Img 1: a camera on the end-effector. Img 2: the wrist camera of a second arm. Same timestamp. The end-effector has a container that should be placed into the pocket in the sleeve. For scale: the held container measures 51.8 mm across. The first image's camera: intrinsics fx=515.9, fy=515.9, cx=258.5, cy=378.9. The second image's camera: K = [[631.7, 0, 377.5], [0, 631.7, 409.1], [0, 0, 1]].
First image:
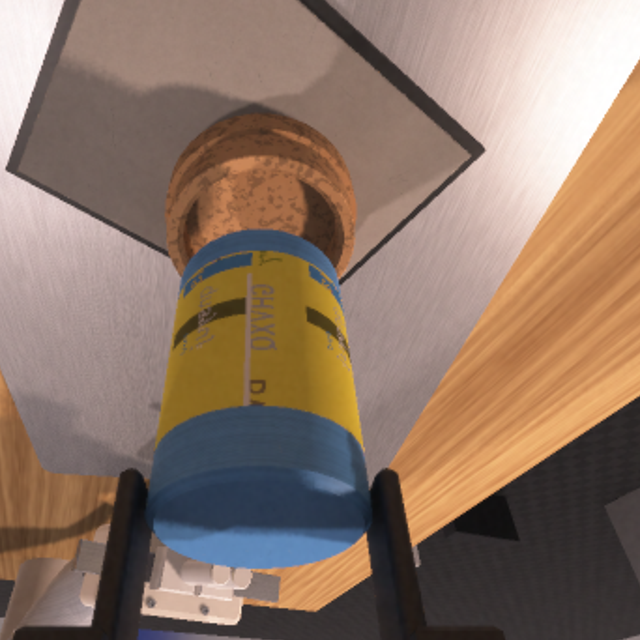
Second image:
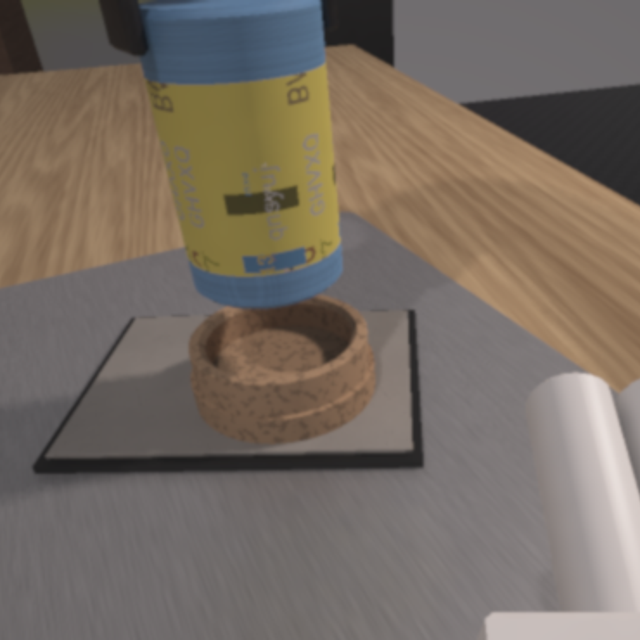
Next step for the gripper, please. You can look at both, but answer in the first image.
It's lined up and straight, so slide it straight in.
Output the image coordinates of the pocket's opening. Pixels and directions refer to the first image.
[260, 246]
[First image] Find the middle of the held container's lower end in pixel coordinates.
[259, 292]
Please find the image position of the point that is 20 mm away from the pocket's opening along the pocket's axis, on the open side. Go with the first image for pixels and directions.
[260, 283]
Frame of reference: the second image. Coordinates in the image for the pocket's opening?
[278, 333]
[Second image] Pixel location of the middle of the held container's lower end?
[269, 276]
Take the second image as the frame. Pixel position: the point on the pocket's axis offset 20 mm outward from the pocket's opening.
[270, 284]
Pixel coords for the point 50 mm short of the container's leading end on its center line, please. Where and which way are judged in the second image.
[245, 124]
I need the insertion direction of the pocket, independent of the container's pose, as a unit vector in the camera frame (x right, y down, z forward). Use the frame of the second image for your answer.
[0.04, 0.79, 0.61]
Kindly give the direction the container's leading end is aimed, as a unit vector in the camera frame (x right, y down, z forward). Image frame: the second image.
[0.05, 0.80, 0.60]
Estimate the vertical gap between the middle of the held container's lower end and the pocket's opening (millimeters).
23.6 mm
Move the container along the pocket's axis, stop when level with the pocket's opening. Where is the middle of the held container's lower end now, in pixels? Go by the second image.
[279, 334]
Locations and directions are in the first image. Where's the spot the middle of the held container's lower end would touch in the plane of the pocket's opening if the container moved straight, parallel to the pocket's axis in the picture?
[259, 249]
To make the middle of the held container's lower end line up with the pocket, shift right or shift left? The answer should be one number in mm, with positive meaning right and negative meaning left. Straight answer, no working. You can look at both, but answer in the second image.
-0.1
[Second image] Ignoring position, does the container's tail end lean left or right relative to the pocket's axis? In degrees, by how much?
0°
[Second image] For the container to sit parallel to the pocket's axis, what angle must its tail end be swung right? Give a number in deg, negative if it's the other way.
0
